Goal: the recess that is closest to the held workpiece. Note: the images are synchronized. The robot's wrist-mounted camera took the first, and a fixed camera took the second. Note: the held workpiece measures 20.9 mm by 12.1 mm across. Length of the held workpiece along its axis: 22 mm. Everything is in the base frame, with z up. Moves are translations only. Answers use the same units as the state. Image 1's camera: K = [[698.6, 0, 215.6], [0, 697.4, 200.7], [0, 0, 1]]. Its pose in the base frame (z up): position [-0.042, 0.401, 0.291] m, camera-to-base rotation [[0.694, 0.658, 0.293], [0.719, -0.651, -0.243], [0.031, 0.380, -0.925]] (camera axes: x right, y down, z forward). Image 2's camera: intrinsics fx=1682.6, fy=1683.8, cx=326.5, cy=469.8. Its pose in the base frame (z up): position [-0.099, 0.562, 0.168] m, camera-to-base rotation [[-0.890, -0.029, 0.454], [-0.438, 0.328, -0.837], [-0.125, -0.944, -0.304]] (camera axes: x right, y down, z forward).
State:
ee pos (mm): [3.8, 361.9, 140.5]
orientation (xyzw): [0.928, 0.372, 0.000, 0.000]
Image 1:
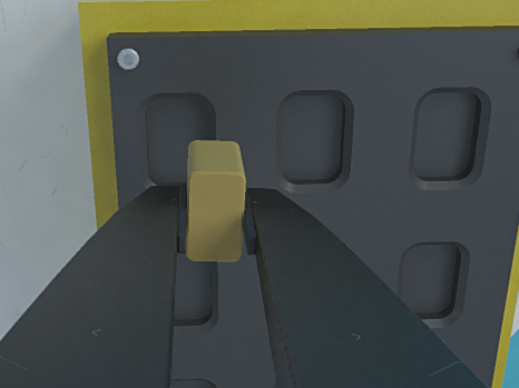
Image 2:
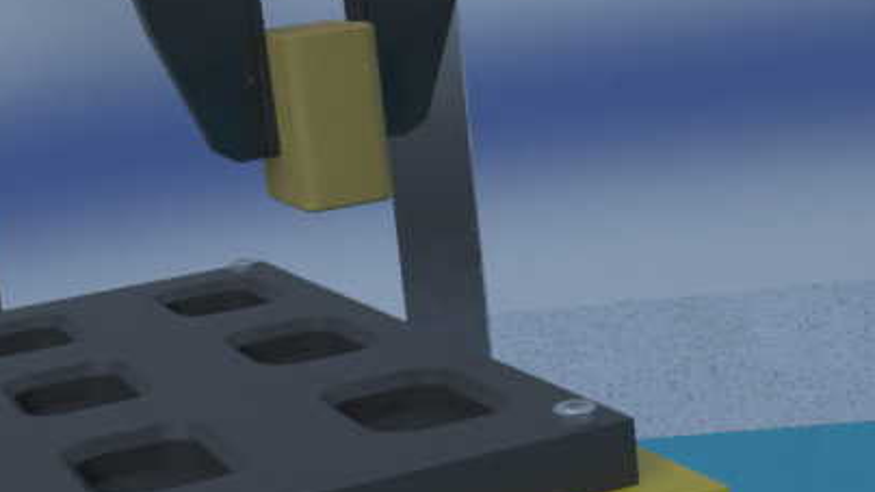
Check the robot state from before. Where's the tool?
[3.8, 361.9, 140.5]
